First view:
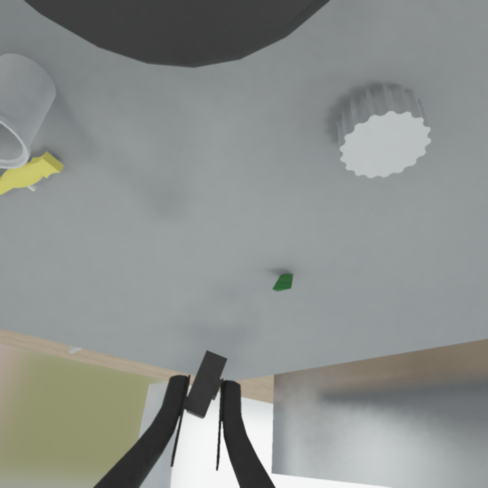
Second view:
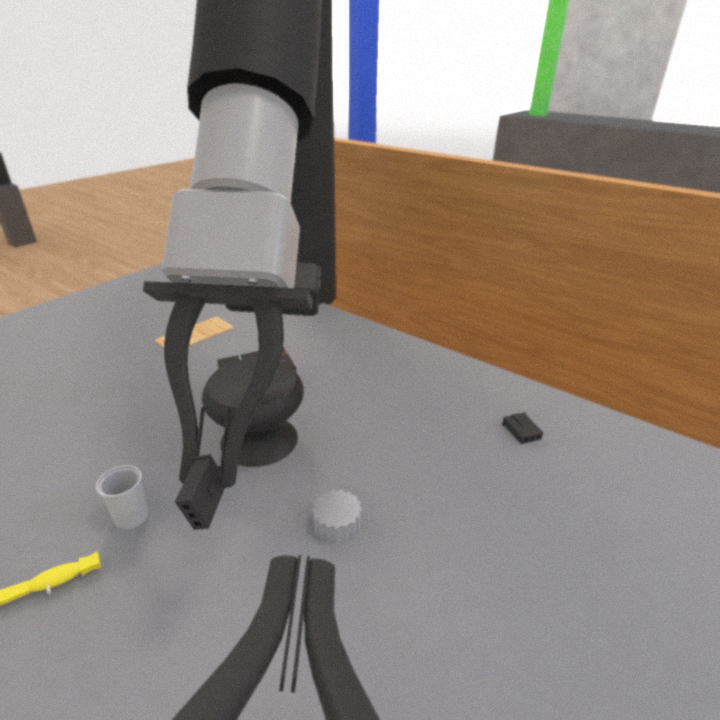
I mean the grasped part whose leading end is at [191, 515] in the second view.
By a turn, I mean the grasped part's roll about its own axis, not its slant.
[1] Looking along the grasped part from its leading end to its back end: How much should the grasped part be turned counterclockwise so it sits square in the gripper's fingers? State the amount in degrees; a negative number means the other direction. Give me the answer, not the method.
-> -15.3
